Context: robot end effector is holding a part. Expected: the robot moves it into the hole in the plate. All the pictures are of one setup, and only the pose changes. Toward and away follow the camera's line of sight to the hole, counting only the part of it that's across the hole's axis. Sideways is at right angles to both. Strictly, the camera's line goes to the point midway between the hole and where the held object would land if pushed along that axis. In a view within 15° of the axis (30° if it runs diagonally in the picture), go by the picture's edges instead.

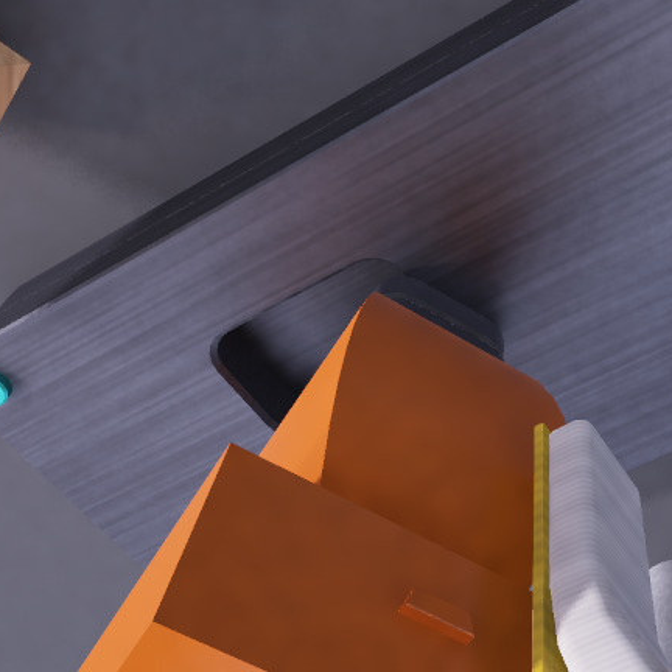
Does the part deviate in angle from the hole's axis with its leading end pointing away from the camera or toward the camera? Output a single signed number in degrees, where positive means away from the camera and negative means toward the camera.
3.4

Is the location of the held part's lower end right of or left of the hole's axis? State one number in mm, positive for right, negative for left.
8.0

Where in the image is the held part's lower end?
(398, 373)

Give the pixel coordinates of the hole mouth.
(333, 352)

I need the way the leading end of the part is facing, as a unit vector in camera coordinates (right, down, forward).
[0.00, -0.42, 0.91]

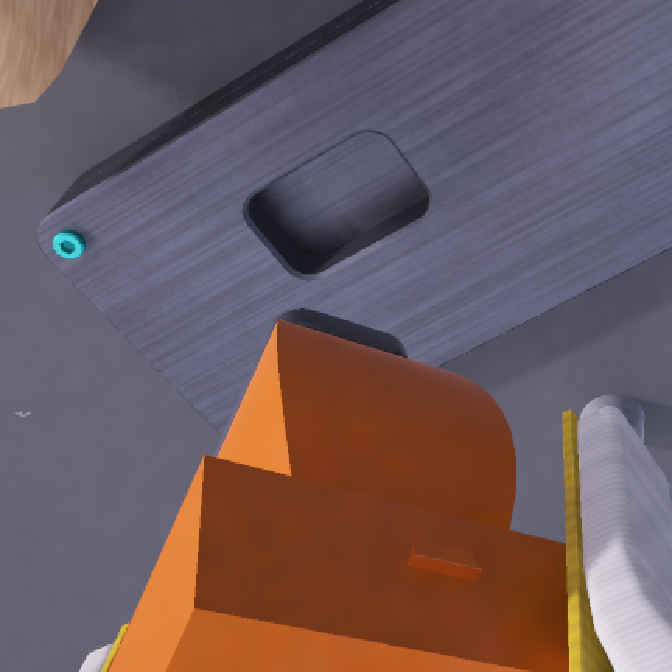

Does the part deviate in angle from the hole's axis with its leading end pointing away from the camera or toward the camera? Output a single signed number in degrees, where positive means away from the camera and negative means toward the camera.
12.0

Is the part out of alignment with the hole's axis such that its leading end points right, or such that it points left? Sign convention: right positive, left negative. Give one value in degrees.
-10.3

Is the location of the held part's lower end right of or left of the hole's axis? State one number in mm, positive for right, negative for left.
3.3

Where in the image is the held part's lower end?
(307, 410)

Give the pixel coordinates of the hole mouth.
(338, 208)

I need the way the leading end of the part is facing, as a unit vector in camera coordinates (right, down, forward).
[-0.27, -0.33, 0.91]

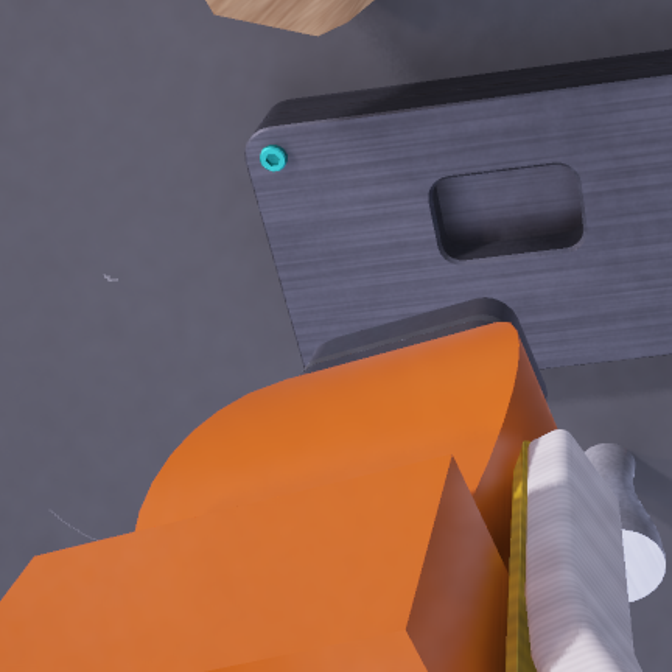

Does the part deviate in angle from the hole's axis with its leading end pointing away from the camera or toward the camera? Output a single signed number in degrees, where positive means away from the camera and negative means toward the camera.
1.1

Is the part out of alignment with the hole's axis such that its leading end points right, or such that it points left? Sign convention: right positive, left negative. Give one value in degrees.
5.1

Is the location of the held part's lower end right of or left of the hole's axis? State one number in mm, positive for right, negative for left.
-8.4

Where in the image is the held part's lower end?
(430, 373)

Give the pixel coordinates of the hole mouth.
(508, 215)

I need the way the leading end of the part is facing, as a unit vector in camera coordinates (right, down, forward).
[0.09, -0.39, 0.91]

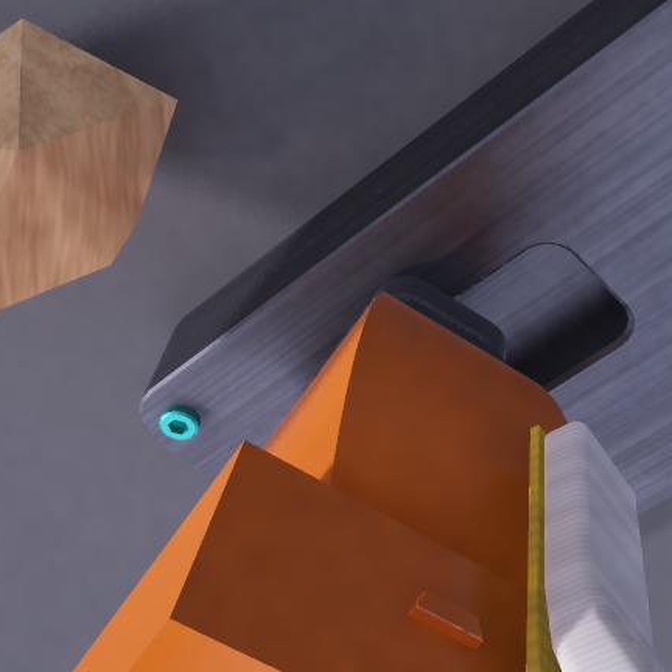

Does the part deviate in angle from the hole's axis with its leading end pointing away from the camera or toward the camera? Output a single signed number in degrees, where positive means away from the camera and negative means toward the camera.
6.0

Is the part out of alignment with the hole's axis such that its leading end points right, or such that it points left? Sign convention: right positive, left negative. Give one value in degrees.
1.9

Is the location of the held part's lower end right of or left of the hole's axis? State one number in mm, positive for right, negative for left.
-12.9

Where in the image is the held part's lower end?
(399, 373)

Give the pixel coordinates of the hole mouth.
(510, 341)

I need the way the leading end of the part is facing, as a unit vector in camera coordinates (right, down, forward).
[0.00, -0.42, 0.91]

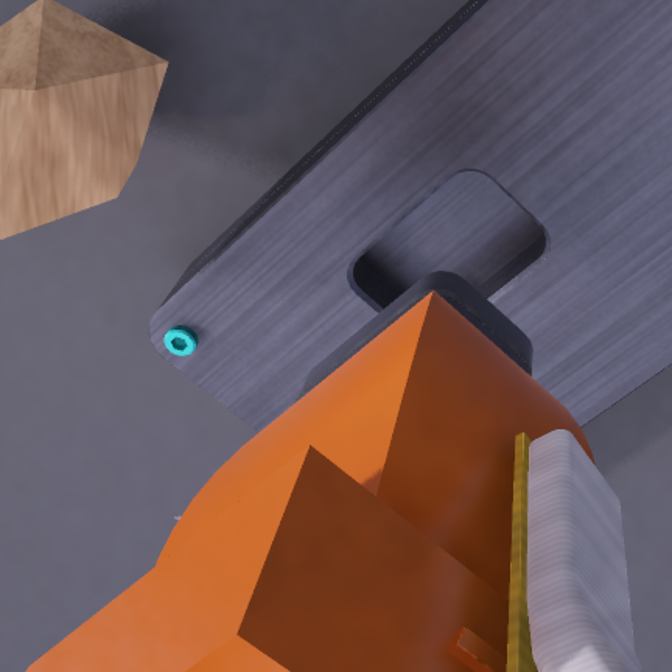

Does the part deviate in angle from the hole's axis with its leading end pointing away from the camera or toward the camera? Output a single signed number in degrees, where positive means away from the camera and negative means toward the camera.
-0.2

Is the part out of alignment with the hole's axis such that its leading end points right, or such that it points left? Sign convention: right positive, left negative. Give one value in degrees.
0.1

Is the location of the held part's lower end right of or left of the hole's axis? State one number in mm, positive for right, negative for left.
-0.1

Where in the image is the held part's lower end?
(419, 362)

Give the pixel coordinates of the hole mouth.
(447, 260)

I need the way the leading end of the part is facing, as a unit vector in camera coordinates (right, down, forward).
[0.05, -0.45, 0.89]

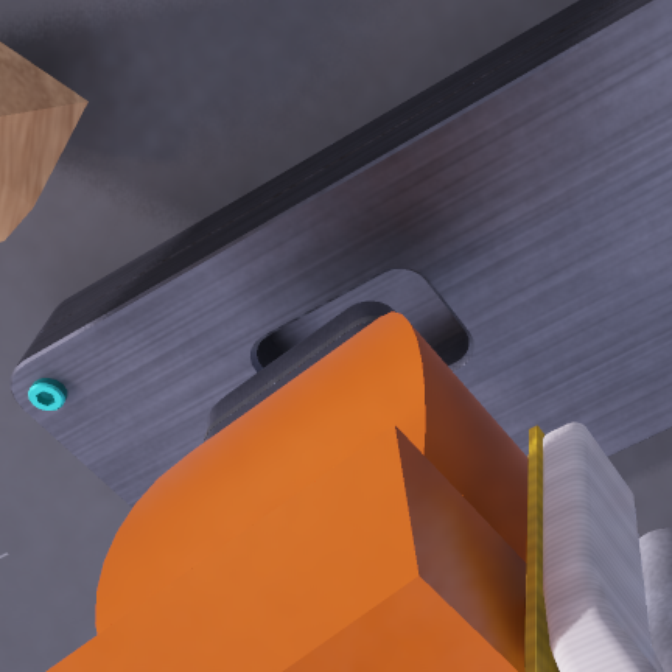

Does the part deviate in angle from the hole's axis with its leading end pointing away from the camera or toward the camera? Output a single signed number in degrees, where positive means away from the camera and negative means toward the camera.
9.0

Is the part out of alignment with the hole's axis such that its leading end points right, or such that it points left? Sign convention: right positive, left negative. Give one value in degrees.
-8.8

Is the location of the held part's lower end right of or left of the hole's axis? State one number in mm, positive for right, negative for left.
-2.9

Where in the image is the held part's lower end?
(329, 395)

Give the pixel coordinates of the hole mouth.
(362, 352)

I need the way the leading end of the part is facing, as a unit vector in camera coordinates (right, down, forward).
[-0.22, -0.36, 0.90]

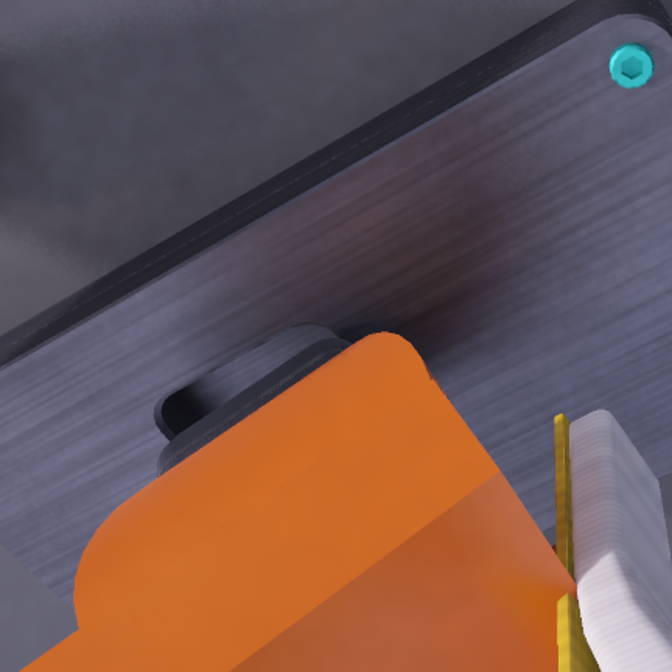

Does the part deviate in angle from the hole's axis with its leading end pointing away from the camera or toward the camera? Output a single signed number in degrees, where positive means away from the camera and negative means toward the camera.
19.4

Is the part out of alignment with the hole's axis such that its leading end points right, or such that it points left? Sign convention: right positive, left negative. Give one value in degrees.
-15.6

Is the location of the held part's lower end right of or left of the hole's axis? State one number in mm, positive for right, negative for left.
2.1

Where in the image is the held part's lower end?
(282, 437)

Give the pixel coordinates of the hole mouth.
(272, 413)

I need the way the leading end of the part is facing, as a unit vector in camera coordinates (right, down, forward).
[-0.37, -0.21, 0.90]

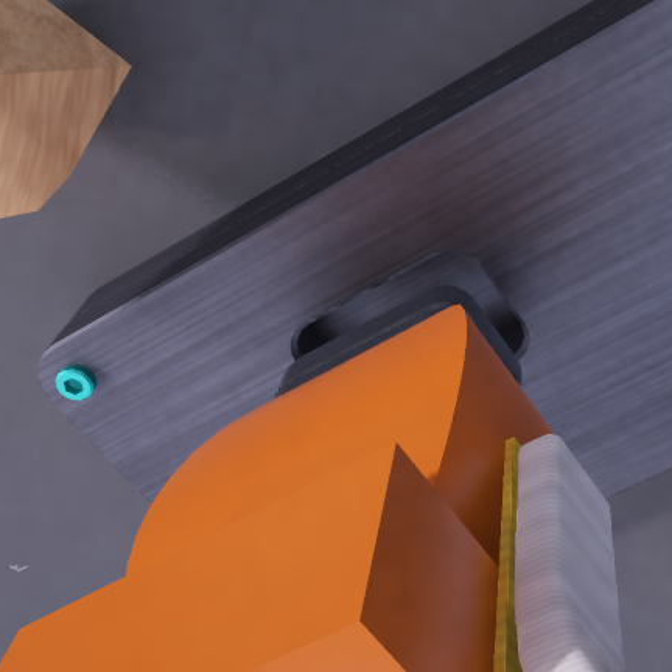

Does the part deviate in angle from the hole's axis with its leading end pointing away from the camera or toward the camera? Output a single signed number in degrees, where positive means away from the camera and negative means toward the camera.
0.0

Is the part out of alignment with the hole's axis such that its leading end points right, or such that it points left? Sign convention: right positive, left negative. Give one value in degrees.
0.0

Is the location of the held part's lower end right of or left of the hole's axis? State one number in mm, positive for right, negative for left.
0.0

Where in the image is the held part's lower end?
(403, 371)

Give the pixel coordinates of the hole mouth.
(409, 343)

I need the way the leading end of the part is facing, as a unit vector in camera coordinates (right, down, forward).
[0.00, -0.42, 0.91]
